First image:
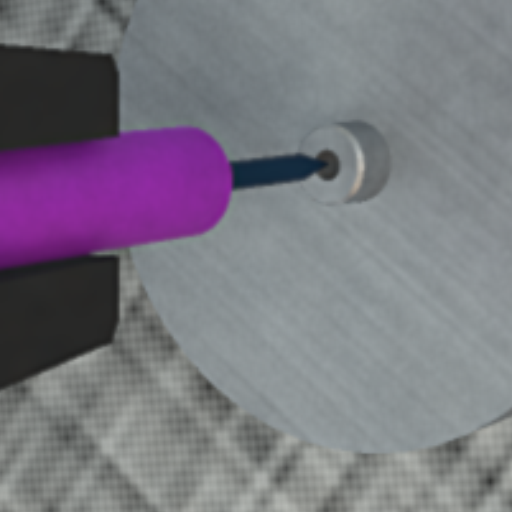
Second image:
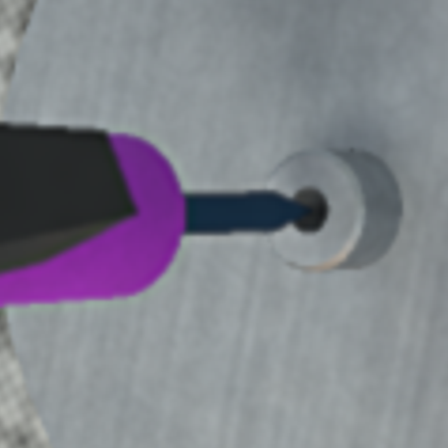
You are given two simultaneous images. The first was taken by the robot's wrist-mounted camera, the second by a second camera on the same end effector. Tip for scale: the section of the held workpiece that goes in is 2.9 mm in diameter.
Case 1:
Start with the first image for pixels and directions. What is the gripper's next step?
It's lined up and straight, so slide it straight in.
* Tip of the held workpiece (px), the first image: (326, 163)
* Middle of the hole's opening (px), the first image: (327, 165)
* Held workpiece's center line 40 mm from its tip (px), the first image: (22, 202)
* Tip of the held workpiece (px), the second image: (309, 210)
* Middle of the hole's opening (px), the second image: (308, 210)
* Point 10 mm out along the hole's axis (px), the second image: (219, 212)
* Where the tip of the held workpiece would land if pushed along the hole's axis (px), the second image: (310, 210)
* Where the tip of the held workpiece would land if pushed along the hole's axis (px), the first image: (327, 163)
